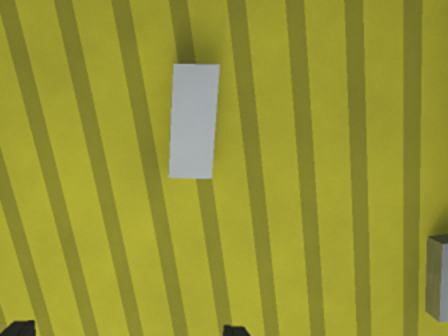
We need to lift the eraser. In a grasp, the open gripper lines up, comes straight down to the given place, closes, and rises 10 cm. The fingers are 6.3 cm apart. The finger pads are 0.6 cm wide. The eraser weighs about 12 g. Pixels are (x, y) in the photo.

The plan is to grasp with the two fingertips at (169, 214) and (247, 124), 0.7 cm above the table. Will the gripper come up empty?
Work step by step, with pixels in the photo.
Way in: clear.
The fingers overlap it by 0.6 cm from their tips.
They meet a corner or a slope.
That's too steep for friction to hold.
Answer: Yes.
